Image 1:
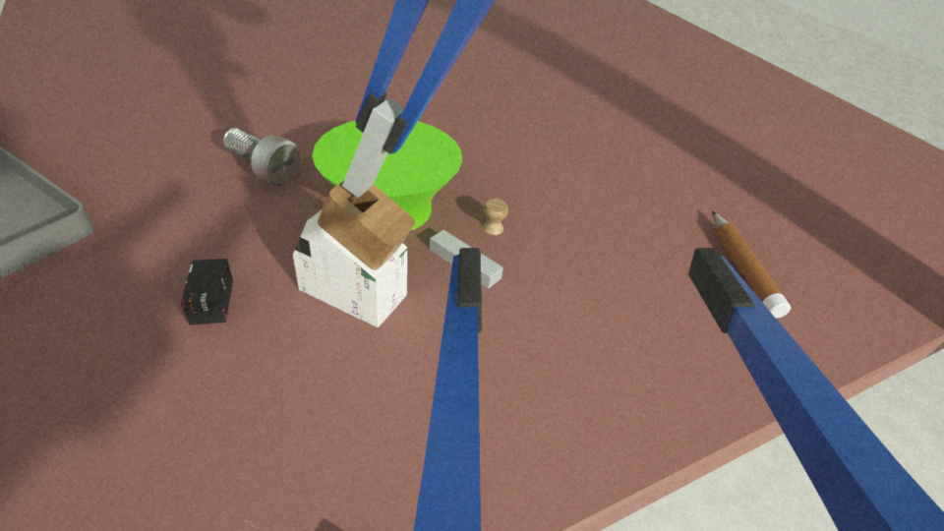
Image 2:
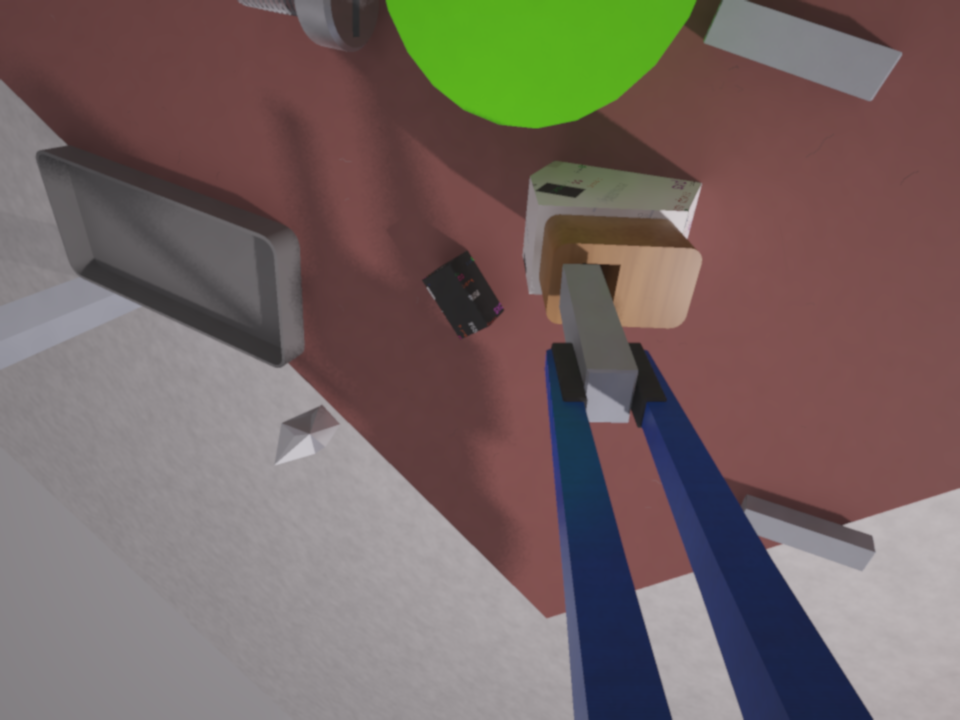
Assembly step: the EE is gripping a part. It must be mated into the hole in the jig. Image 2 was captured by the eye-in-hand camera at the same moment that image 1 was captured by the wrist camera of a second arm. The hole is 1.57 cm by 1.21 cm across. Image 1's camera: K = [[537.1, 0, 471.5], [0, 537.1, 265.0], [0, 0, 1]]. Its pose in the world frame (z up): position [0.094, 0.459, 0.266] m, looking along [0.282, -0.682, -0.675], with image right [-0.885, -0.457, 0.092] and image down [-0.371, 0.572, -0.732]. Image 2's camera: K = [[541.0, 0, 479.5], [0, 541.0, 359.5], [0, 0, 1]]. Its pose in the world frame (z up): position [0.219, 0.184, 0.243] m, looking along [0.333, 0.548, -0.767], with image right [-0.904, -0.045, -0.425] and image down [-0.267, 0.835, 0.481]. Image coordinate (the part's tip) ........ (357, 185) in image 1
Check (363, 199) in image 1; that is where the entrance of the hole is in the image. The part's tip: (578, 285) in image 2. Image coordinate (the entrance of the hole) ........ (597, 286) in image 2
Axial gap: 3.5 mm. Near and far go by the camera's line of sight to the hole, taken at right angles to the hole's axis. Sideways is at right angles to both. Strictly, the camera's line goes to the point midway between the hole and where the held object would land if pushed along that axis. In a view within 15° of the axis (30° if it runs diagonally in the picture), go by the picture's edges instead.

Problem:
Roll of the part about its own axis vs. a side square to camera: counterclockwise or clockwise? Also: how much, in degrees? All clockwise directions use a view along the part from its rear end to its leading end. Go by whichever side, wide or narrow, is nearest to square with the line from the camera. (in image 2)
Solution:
18.9° clockwise

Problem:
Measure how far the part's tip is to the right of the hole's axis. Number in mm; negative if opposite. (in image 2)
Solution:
-5.4

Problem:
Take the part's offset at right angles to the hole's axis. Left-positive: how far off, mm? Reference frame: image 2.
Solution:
5.4 mm

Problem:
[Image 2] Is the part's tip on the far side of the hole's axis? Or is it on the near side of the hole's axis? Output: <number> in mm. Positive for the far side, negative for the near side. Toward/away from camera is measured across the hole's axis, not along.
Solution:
-4.8

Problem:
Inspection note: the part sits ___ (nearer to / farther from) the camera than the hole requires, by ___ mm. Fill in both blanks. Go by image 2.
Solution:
Nearer to, 4.8 mm

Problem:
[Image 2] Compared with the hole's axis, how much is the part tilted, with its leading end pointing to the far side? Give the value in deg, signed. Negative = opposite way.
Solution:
1.1

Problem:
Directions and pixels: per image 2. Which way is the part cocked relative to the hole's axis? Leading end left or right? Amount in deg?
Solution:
1.9° right

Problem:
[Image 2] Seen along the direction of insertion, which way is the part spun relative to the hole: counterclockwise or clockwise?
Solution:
It's spun counterclockwise.
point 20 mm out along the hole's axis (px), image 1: (374, 177)
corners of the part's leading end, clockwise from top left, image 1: (343, 186), (357, 174), (371, 185), (357, 197)
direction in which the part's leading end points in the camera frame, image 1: [-0.43, 0.53, 0.73]
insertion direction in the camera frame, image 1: [-0.46, 0.50, 0.73]
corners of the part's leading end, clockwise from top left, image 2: (564, 264), (597, 265), (592, 304), (560, 304)
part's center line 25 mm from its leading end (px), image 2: (588, 324)
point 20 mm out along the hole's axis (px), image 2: (610, 316)
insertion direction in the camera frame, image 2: [0.00, -0.55, 0.84]
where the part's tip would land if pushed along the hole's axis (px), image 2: (576, 280)
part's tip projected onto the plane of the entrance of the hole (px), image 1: (355, 189)

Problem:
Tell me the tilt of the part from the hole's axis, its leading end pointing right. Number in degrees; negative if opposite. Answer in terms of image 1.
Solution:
2.1

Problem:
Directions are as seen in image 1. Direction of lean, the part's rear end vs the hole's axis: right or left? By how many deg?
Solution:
2.1° left
